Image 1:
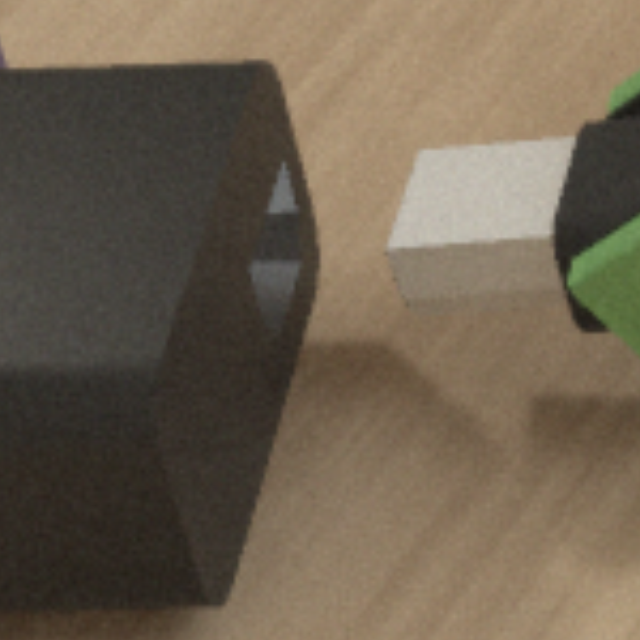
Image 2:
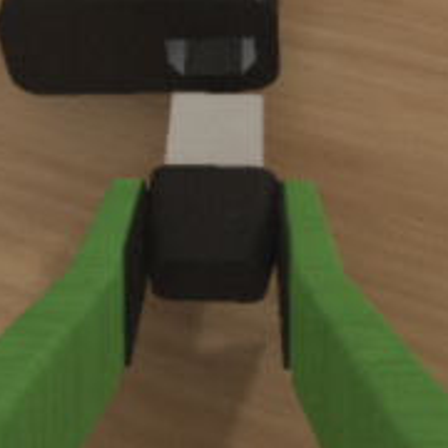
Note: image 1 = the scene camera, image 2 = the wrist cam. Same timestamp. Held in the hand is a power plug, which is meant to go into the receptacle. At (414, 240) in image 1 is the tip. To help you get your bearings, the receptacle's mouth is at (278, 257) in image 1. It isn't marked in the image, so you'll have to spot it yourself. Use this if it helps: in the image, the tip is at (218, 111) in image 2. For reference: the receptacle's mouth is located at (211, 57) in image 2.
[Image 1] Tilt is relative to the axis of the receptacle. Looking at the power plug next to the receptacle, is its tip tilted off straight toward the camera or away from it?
Its tip is tilted off away from the camera.
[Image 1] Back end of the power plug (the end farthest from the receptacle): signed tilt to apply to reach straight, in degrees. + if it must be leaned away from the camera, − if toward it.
4°
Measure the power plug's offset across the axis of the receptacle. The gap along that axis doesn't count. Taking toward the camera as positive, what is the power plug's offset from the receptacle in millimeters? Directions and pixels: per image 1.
-1.2 mm
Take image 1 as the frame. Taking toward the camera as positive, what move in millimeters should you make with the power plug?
1.2 mm
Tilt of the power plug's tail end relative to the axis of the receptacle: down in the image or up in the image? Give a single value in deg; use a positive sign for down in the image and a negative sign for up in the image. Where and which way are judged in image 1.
-3
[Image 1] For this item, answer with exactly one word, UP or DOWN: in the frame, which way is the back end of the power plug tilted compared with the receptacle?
UP
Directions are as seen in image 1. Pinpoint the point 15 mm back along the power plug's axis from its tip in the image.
(561, 228)
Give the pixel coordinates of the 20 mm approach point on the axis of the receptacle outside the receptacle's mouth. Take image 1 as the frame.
(478, 251)
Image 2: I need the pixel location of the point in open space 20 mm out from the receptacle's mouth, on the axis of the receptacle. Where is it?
(208, 142)
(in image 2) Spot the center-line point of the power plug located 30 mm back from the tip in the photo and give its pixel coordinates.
(209, 257)
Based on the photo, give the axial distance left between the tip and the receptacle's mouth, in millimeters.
13.3 mm
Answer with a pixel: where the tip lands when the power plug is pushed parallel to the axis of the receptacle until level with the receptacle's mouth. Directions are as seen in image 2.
(219, 56)
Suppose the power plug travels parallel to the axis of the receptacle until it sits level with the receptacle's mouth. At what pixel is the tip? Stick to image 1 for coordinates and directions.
(281, 244)
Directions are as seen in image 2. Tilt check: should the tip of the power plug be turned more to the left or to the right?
left
